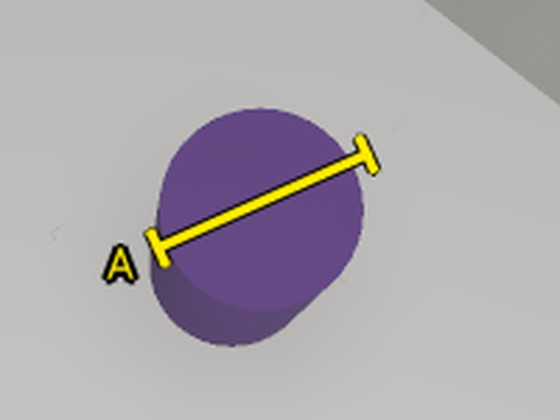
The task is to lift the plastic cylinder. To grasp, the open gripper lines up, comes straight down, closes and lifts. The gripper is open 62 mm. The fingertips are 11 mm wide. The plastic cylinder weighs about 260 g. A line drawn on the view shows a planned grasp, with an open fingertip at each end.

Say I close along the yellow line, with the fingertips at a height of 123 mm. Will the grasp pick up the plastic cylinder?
No
